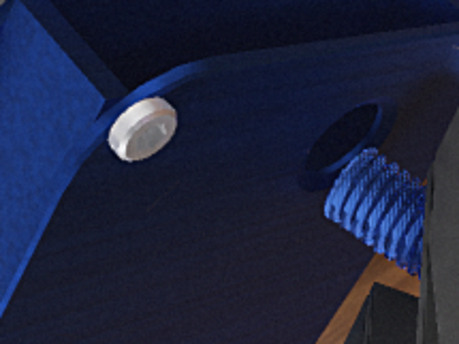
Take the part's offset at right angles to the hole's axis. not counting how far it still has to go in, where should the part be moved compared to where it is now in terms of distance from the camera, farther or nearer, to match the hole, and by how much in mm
nearer, 5.3 mm

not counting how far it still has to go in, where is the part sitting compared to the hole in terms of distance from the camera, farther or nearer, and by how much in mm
farther, 5.3 mm

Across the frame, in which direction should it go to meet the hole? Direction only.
right

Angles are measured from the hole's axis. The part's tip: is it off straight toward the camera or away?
Toward, by 5°.

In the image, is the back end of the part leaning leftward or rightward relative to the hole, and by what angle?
Rightward, 12°

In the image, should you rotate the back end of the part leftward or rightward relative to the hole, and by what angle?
Leftward, 12°

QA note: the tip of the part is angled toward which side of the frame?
Left
